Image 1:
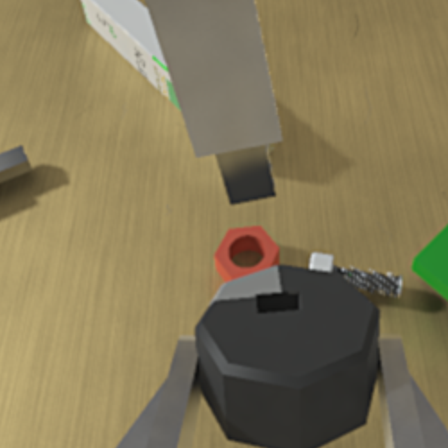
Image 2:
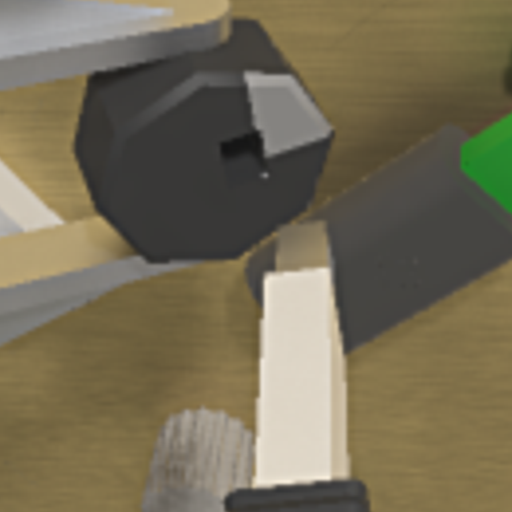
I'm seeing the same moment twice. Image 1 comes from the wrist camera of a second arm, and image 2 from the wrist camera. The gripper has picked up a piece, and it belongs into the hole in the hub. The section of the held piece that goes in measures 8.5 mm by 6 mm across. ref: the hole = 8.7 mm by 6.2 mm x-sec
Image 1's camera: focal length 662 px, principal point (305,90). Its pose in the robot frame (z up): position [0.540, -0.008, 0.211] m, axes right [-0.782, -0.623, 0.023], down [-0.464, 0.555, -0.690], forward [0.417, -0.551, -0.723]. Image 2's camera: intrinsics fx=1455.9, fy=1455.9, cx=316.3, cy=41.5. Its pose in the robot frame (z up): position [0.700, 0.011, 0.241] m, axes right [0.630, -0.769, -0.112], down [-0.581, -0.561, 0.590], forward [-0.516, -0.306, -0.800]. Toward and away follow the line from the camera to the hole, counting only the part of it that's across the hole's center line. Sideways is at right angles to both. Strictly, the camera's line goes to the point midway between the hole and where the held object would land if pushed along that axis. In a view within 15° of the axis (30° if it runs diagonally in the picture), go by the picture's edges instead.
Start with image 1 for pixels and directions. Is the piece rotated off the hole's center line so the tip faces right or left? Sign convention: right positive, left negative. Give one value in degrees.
8

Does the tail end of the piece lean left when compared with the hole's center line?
yes

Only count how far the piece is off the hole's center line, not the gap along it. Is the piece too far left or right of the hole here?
left

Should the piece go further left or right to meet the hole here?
right

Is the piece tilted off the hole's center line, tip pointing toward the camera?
no

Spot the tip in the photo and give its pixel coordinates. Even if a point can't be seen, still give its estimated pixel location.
(252,189)

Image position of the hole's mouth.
(278,301)

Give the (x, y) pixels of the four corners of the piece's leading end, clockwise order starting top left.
(229,182), (272,173), (275,196), (231,205)

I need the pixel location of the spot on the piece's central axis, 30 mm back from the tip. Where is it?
(218,59)

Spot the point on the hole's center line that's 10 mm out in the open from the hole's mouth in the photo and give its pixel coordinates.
(277,257)

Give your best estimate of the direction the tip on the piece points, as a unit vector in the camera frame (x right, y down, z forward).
[0.12, 0.76, 0.64]

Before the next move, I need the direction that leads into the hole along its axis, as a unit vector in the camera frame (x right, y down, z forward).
[0.01, 0.94, 0.33]

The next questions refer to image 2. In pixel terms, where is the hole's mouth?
(244,159)

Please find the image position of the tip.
(306,249)

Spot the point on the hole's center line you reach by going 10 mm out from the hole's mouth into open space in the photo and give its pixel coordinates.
(268,203)

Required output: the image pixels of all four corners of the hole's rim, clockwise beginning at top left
(219,143), (261,129), (269,175), (228,189)

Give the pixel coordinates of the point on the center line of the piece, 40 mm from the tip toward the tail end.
(304,485)

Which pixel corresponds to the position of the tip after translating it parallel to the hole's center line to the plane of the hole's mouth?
(245,136)

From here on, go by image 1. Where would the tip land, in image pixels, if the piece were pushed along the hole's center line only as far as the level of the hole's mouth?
(257,301)
